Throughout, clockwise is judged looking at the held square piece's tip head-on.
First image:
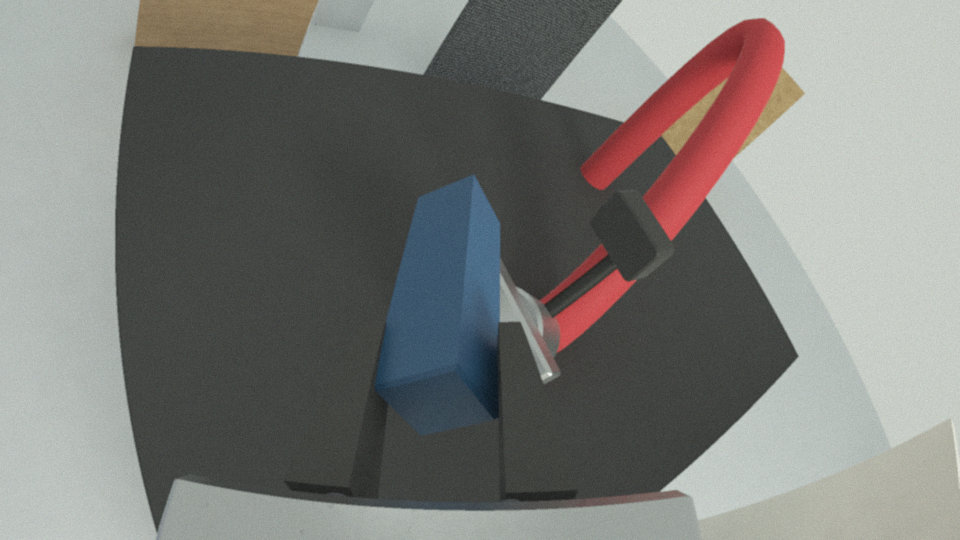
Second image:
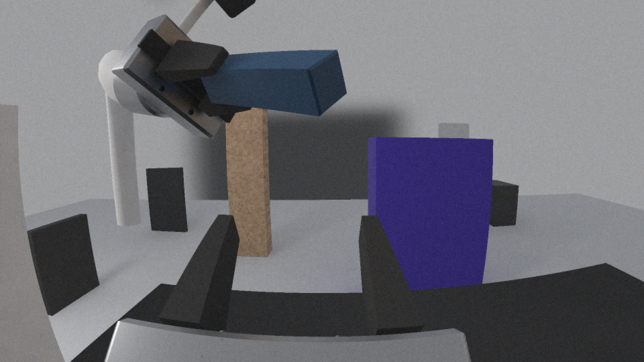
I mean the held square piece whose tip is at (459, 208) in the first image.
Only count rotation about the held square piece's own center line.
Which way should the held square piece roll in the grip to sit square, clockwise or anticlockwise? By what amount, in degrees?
anticlockwise, 25.2°
